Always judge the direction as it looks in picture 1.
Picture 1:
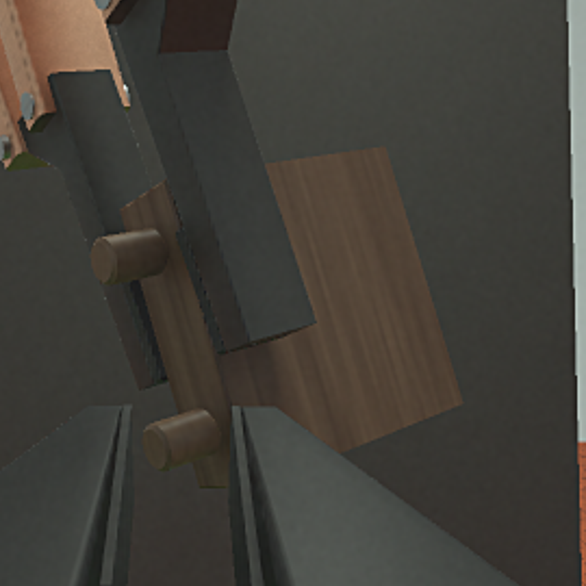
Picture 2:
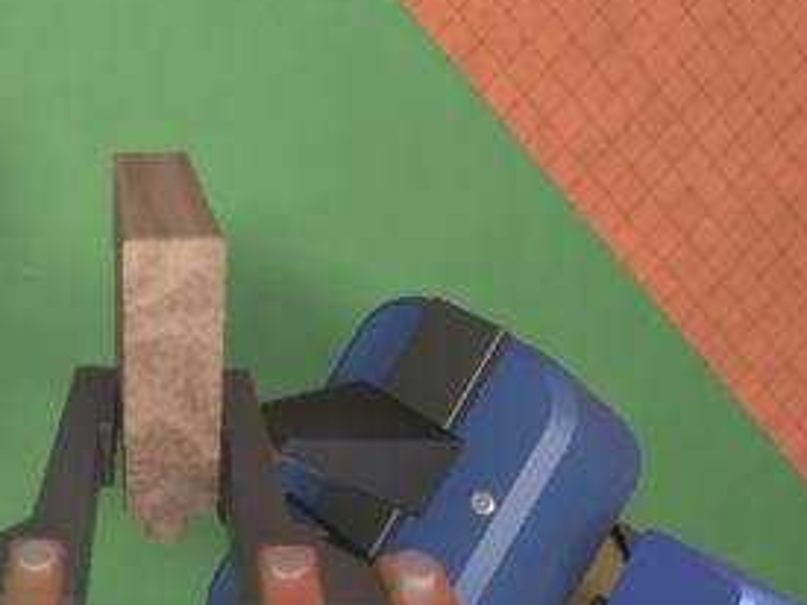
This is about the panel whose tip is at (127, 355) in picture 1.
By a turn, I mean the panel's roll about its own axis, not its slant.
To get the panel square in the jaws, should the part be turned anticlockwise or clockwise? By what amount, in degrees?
Anticlockwise, 5.3°
